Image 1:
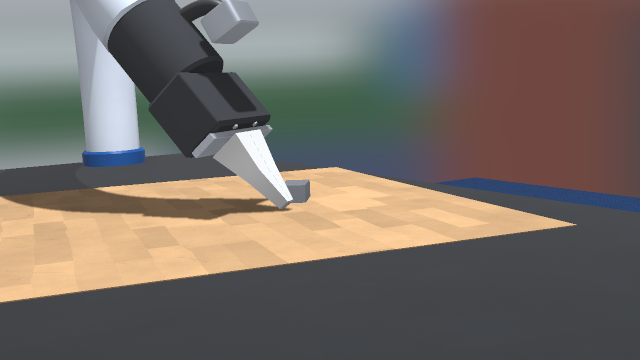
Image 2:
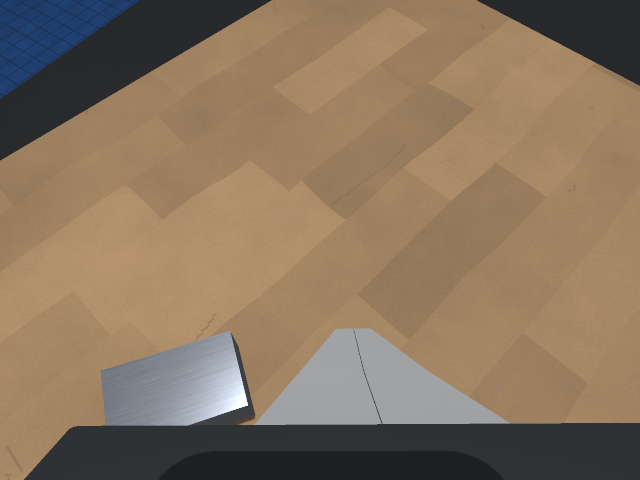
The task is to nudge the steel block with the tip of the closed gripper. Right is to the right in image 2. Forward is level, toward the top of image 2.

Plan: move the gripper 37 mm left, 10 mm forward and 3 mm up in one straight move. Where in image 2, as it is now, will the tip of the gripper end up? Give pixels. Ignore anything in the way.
(237, 309)

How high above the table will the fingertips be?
7 mm

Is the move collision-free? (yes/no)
no
